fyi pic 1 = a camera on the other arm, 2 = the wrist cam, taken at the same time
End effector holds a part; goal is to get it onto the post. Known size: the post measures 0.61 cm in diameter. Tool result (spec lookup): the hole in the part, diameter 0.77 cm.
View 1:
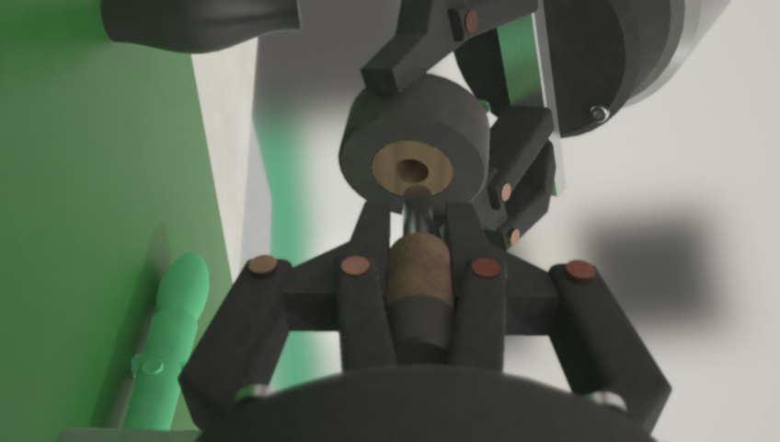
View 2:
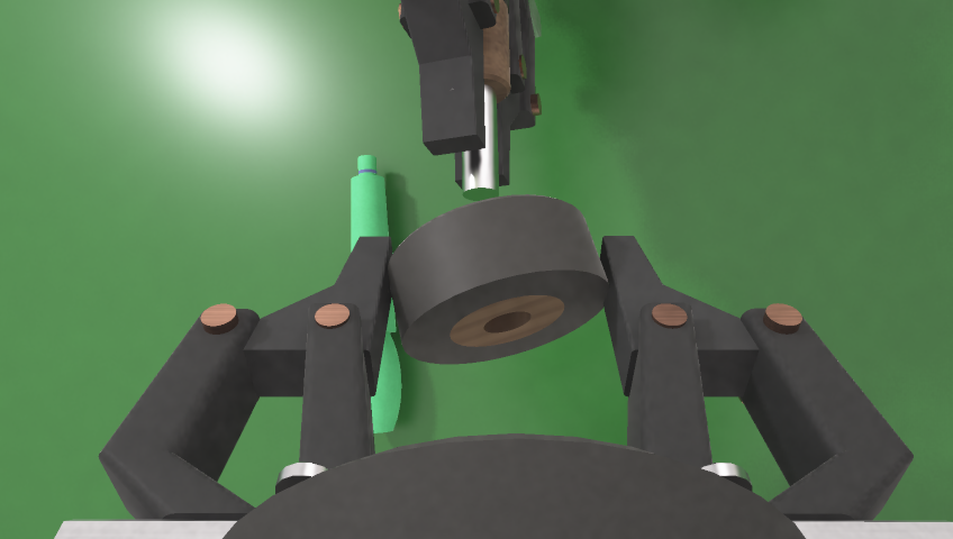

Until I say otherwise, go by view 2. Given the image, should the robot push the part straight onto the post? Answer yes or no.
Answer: No. Tilt the part's back end 13 degrees to the left and 11 degrees away from the viewer, pivoting on its leading end. Move the part 0.8 mm to the left and 1.1 mm toward the viewer. Then push it straight on.
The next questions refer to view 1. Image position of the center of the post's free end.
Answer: x=417, y=196
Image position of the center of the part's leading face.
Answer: x=411, y=171
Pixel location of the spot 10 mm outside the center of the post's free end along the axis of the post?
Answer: x=417, y=172
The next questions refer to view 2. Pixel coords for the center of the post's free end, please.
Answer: x=480, y=194
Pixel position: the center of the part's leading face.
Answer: x=486, y=250
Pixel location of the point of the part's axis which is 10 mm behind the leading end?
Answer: x=502, y=304
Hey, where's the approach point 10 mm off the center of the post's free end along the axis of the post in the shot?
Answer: x=481, y=251
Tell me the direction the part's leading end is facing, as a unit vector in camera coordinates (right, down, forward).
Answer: [-0.24, -0.87, 0.42]
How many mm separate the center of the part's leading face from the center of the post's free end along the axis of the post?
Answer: 9.5 mm
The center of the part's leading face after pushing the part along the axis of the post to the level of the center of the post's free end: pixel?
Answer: x=485, y=196
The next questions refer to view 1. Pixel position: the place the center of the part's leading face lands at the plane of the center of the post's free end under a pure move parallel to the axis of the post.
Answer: x=411, y=195
